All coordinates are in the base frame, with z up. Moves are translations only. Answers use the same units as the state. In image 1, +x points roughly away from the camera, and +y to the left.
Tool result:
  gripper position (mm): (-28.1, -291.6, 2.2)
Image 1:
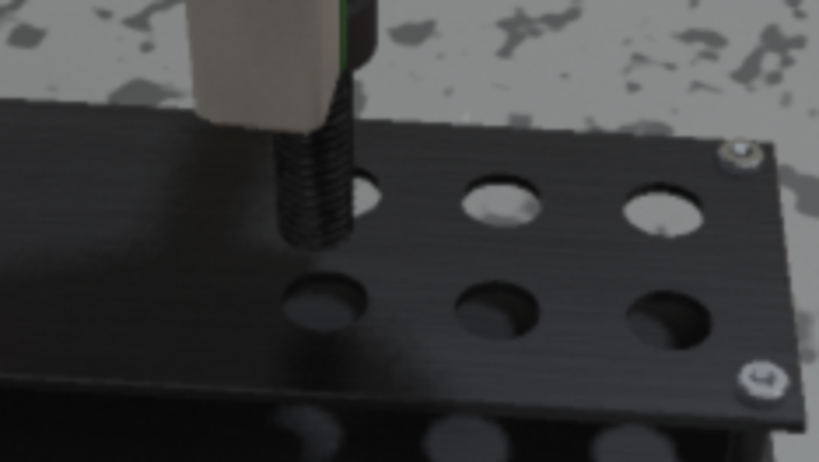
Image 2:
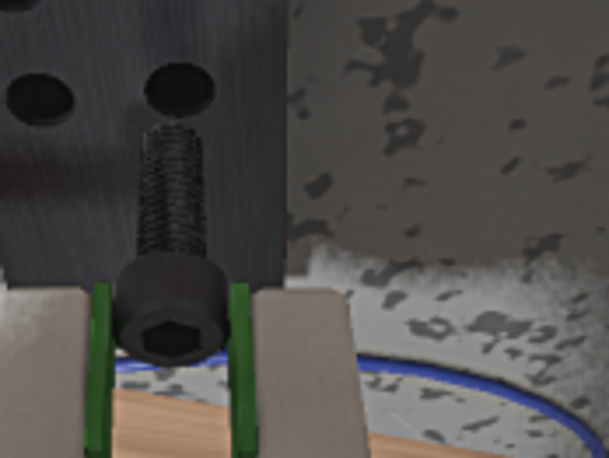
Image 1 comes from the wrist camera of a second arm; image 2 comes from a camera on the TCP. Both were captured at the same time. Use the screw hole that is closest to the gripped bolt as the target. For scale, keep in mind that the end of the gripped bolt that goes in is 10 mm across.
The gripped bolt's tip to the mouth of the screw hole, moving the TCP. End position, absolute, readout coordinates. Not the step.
(-29.5, -292.7, -8.8)
